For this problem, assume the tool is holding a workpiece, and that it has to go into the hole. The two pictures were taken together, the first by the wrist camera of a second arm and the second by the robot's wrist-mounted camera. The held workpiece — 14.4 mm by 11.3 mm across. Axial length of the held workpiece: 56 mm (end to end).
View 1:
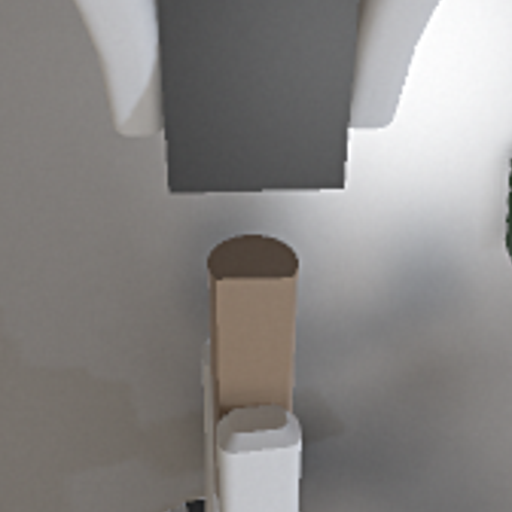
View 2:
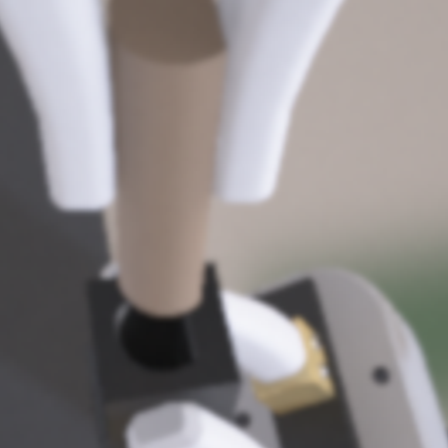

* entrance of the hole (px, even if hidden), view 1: (252, 145)
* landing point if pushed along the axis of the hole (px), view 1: (253, 146)
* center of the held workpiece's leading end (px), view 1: (252, 262)
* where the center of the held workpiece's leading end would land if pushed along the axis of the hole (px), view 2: (162, 330)
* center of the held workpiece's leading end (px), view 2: (165, 271)
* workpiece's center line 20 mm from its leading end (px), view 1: (252, 353)
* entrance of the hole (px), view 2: (161, 329)
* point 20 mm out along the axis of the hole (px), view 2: (164, 275)
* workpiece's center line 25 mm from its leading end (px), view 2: (169, 181)
